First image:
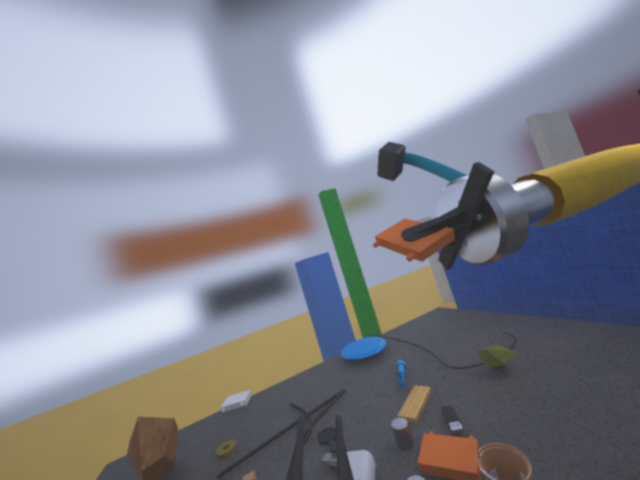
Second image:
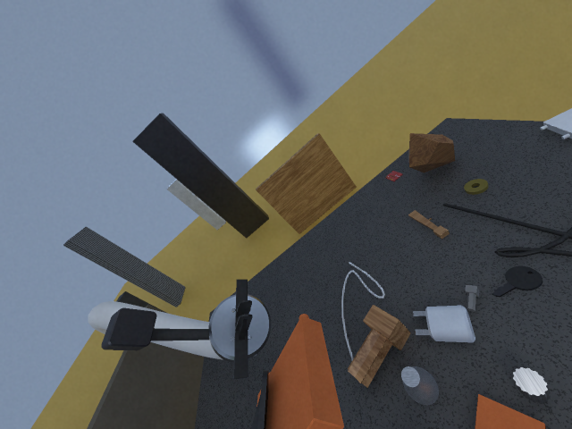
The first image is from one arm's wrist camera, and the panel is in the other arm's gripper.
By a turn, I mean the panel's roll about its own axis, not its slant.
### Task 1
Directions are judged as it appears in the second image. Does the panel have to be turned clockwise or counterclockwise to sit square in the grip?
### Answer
Counterclockwise
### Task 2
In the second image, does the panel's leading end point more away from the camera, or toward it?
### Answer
Away
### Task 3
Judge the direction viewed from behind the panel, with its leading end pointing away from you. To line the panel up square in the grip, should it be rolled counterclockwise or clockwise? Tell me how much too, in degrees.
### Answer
Counterclockwise, 24°
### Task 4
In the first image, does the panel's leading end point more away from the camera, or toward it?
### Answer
Toward
